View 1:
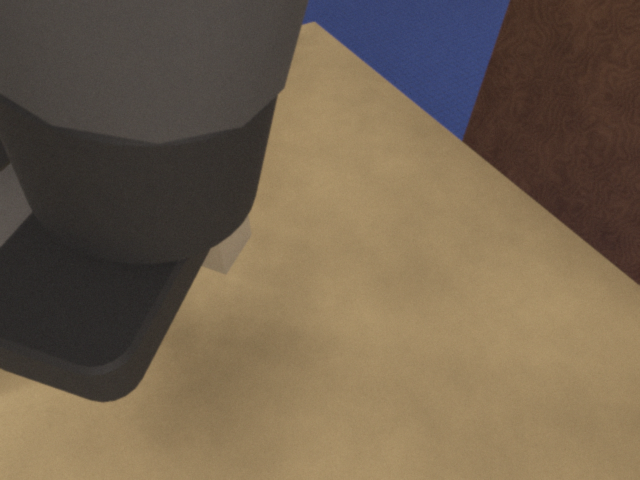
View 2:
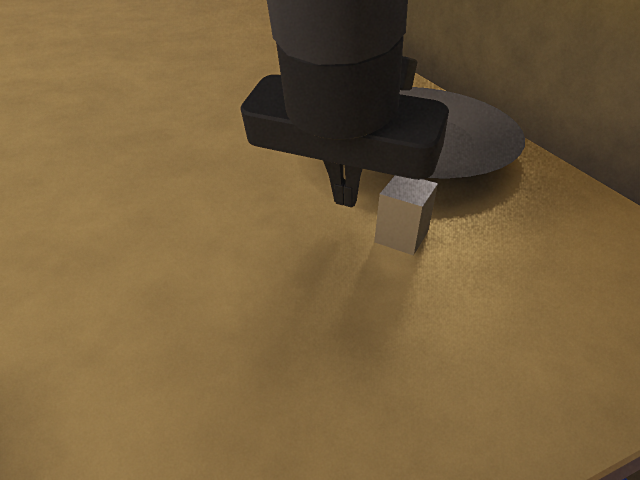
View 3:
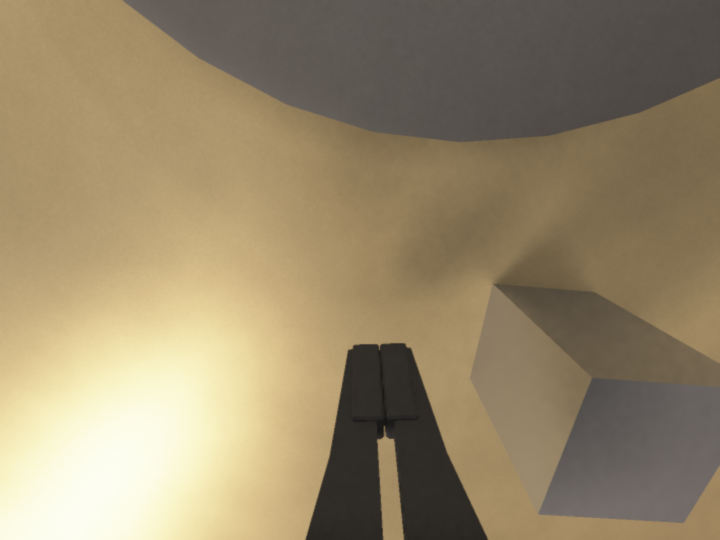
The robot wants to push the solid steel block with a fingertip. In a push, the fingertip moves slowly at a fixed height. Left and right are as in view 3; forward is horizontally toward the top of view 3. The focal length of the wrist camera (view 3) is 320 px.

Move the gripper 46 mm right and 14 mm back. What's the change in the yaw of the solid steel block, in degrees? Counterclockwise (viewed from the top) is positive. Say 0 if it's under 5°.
51
